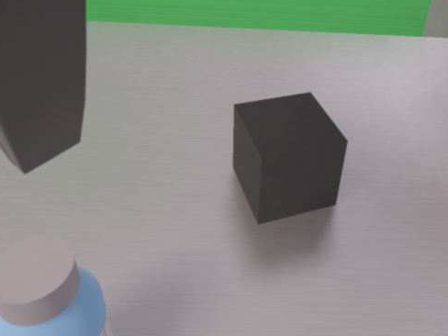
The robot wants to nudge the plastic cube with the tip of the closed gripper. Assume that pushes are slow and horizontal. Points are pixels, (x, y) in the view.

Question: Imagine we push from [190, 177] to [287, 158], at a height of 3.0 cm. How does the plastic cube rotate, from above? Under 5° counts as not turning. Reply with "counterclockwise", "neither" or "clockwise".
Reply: counterclockwise
